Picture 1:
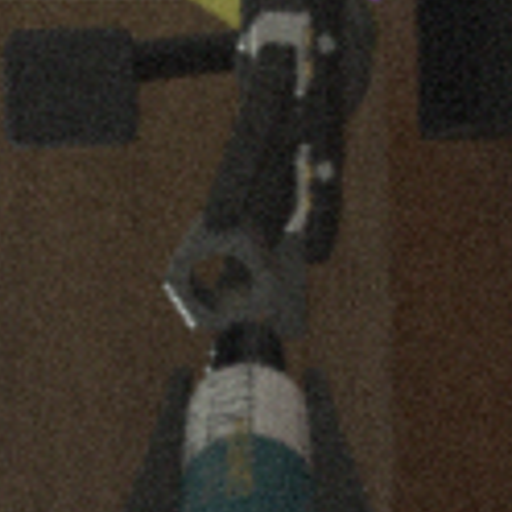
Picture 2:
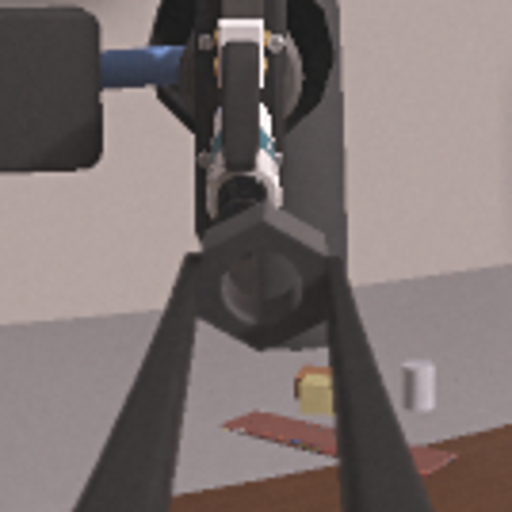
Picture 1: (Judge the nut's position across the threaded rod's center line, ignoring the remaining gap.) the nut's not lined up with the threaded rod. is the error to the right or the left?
to the left
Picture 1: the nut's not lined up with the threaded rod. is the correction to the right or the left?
to the right
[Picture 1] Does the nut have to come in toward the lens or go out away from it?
in
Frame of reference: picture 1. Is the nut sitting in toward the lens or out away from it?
out
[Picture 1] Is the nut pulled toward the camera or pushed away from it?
pushed
